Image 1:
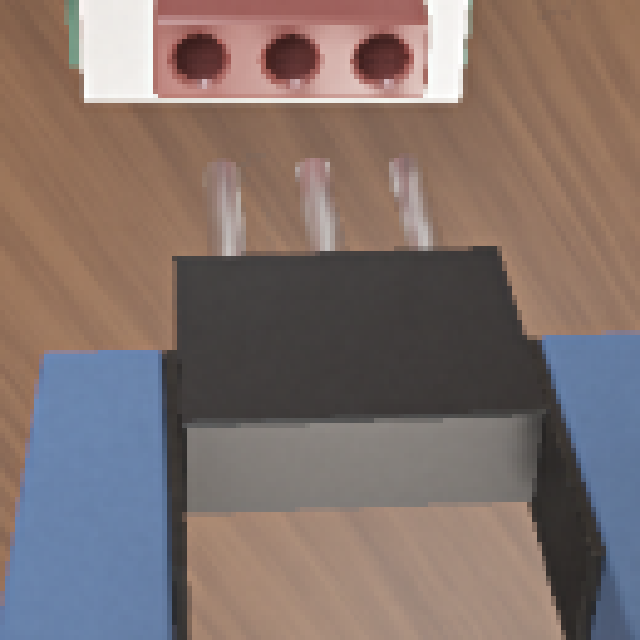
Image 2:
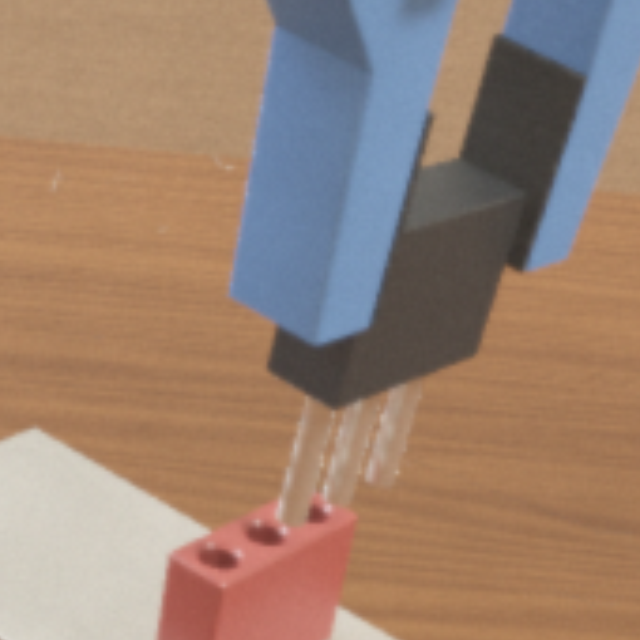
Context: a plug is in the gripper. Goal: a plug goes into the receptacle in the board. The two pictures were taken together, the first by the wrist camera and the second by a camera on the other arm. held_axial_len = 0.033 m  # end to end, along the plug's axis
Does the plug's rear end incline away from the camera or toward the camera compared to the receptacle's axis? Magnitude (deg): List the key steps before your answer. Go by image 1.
If it were straight, the plug would be seen about 35° from end-on
It's seen about 38° from end-on
Its rear end leans 38 - 35 = 3° away from the camera, so its tip points toward the camera
Answer: Away, 3 degrees
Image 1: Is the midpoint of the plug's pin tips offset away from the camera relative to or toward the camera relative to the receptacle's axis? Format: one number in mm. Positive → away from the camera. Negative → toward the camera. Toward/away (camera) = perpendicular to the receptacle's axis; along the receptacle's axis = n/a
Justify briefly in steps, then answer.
Image 1: tip at (313, 171), receptacle at (290, 60)
Image 2: tip at (336, 499), receptacle at (265, 532)
Let g be the gap along the axis, d the offset away from image 1's camera, and s the offset to the right in image 1
s ≈ 1.2 mm
In image 1 it looks 9.7 mm out along the axis: 0.52 g + 0.85 d - 0.01 s = 9.7
In image 2 it looks 4.8 mm out along the axis: 0.86 g - 0.24 d + 0.44 s = 4.8
Solving: g = 7.0 mm, d = 7.2 mm
Answer: 7.2
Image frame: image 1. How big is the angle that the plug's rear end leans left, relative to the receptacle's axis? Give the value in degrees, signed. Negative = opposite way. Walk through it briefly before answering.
Tip at (313, 171)
30 mm back along its center line: (356, 431)
If it were straight, that would be at (335, 419)
The difference has a component of 20.6 px right
At about 14.19 px/mm, that's 20.6 / 14.19 = 1.5 mm
Its rear end leans asin(1.5 / 30) = 3° that way, so its tip points left
Answer: -3
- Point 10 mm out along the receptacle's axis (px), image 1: (295, 124)
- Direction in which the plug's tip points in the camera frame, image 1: [-0.05, -0.52, 0.85]
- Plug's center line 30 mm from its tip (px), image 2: (412, 227)
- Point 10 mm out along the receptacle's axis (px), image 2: (281, 451)
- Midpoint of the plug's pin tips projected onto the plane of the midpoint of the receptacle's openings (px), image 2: (324, 555)
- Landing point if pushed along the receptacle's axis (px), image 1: (309, 127)
